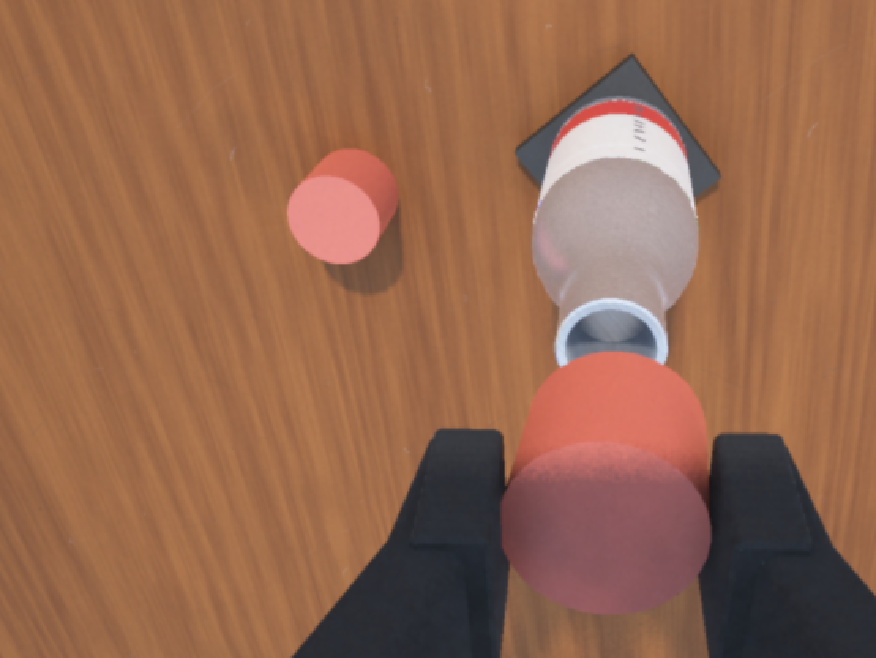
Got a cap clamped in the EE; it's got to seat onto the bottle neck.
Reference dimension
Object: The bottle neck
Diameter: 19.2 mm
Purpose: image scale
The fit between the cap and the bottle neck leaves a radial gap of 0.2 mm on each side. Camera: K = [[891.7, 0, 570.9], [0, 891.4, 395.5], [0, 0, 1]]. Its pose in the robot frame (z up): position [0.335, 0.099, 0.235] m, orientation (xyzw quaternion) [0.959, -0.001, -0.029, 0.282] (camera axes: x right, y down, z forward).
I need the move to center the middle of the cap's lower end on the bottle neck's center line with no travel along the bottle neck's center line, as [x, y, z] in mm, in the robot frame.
[-1.3, -7.5, 0.0]
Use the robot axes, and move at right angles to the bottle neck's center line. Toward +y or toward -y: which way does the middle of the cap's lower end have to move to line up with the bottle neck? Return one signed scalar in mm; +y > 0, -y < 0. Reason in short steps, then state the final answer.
Move to the right ≈ -1.2 mm, along [1.00, -0.02, 0.00]
Move further from the camera ≈ 7.5 mm, along [-0.02, -1.00, 0.00]
y: -1.2 × -0.02 + 7.5 × -1.0 = -7.5 mm
=> -7.5
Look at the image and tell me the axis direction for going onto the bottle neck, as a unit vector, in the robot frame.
[0.00, 0.00, -1.00]
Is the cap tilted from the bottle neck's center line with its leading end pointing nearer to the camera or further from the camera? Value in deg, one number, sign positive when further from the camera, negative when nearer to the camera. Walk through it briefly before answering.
If it were straight, the cap would be seen about 35° from end-on
It's seen about 31° from end-on
Its rear end leans 35 - 31 = 4° nearer to the camera, so its leading end points further from the camera
=> +4
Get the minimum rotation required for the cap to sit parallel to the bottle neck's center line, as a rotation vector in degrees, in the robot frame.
[4, 3, 0]
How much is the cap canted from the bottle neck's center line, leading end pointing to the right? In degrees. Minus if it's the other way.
+3
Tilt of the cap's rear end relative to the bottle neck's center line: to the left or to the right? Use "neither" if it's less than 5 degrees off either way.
neither
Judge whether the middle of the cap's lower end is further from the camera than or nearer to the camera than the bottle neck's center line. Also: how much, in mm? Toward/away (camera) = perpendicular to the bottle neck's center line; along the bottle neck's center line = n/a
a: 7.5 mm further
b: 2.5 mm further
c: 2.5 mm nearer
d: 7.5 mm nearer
d
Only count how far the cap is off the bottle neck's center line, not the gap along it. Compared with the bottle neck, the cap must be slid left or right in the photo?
Left
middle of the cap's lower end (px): [616, 431]
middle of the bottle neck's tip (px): [610, 350]
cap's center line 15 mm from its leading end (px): [608, 495]
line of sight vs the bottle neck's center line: 30 degrees
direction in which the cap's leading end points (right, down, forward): [0.11, -0.47, 0.87]
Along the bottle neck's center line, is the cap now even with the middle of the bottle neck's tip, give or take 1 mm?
no
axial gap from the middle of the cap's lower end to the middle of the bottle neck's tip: 34.6 mm
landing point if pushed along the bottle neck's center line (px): [619, 311]
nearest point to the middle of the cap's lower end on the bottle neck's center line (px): [606, 475]
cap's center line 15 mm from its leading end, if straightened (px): [614, 503]
